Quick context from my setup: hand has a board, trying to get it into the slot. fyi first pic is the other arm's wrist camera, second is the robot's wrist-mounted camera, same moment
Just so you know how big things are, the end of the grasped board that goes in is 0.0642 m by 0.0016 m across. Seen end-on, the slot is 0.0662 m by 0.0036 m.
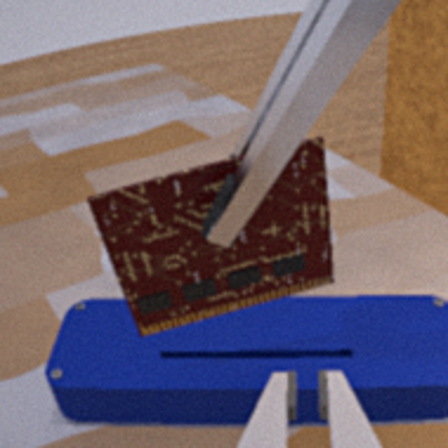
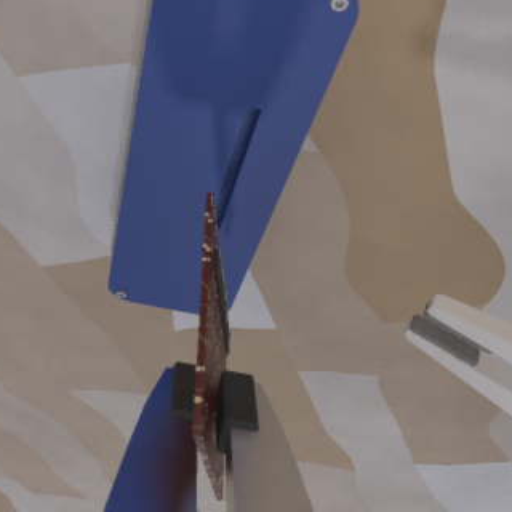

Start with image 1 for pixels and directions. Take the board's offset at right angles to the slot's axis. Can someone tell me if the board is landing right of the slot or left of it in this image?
It's landing left of it.
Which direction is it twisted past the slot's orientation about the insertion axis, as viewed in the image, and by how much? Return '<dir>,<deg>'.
counterclockwise,15
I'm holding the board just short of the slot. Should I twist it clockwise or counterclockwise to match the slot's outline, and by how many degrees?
Clockwise, 15 degrees.
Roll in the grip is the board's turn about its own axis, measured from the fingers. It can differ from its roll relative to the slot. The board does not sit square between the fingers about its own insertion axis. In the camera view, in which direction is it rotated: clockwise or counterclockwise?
Counterclockwise
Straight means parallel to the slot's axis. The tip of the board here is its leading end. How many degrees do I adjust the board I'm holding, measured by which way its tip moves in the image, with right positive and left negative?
-6°
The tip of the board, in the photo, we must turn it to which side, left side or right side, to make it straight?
left
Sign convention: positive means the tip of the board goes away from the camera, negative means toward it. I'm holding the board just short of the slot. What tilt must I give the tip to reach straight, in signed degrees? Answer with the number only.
-4
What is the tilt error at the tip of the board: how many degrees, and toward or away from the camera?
4° away from the camera
